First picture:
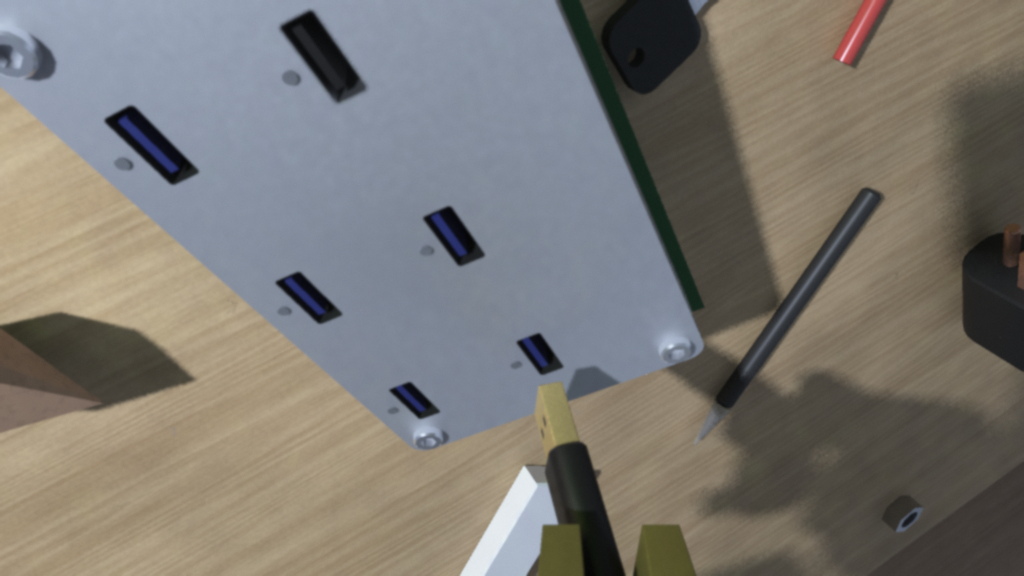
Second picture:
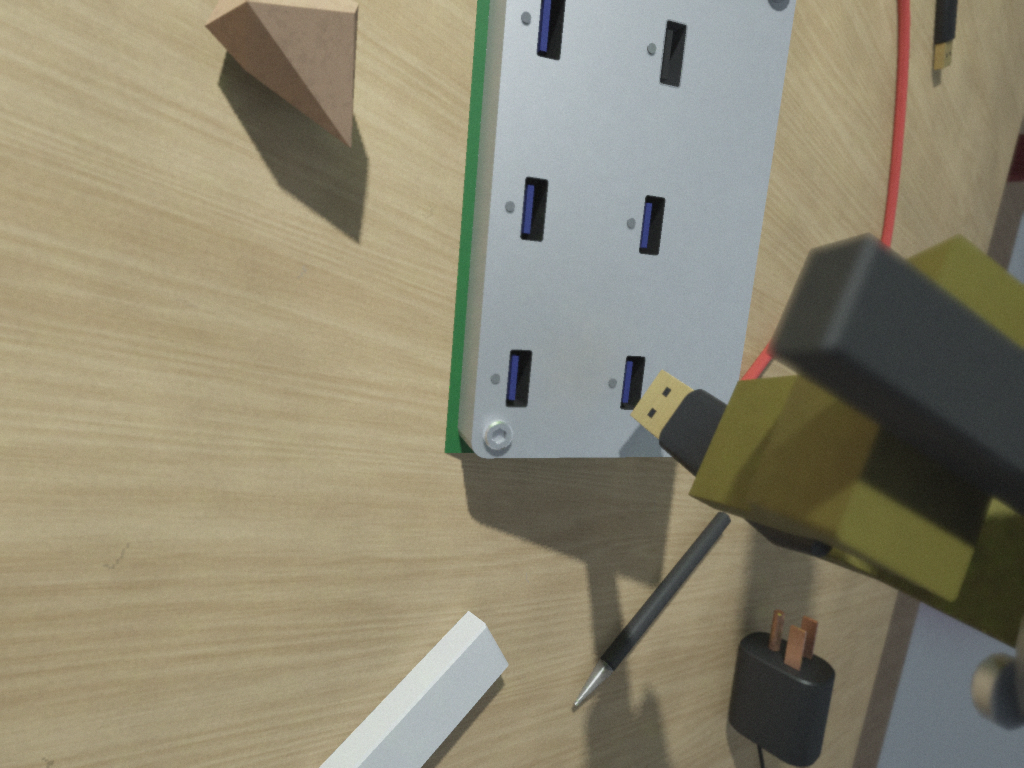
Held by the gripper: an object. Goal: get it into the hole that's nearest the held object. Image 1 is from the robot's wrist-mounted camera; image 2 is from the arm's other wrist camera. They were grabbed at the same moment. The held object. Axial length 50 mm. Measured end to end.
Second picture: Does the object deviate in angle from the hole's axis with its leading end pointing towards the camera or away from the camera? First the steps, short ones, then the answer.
If it were straight, the object would be seen about 34° from end-on
It's seen about 40° from end-on
Its tail end leans 40 - 34 = 6° away from the camera, so its leading end points towards the camera
Answer: Towards
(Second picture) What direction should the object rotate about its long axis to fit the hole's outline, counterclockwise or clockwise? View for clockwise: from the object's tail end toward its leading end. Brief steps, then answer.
Across its leading end, its midline runs from (636, 418) to (667, 373)
Matched to the hole, that would run from (645, 421) to (658, 370)
So it's rolled about 25° clockwise
Answer: Counterclockwise
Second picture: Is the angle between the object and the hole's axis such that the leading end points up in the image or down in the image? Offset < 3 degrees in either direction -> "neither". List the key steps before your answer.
Leading end at (651, 396)
20 mm back along its center line: (708, 438)
If it were straight, that would be at (709, 417)
The difference has a component of 20.0 px down in the image
At about 5.38 px/mm, that's 20.0 / 5.38 = 3.7 mm
Its tail end leans asin(3.7 / 20) = 11° that way, so its leading end points up in the image
Answer: Up
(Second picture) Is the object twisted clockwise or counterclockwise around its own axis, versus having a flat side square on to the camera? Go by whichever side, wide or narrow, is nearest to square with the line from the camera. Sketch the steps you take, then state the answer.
Across its leading end, its midline runs from (636, 418) to (667, 373)
Square to the camera, that would run from (634, 417) to (669, 373)
So it's rolled about 4° counterclockwise
Answer: Counterclockwise
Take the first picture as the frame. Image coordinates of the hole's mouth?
(540, 354)
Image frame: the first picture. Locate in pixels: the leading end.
(547, 397)
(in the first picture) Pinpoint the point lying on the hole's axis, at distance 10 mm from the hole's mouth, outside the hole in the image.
(547, 397)
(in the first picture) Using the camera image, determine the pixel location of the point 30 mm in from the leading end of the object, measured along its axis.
(593, 559)
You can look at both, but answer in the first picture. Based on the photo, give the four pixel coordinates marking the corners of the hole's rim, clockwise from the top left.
(515, 341), (539, 332), (564, 367), (541, 375)
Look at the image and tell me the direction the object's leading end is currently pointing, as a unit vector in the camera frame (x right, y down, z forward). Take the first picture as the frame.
[-0.22, -0.81, 0.54]
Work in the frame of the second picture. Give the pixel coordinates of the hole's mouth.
(632, 383)
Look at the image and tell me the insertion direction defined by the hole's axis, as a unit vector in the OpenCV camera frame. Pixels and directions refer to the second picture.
[-0.31, -0.18, 0.93]
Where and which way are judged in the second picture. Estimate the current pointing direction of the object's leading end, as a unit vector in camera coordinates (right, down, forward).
[-0.32, -0.38, 0.87]
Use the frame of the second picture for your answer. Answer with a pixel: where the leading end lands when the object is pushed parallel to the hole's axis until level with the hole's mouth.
(630, 388)
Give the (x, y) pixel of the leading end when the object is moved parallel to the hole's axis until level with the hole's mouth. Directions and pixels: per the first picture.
(541, 358)
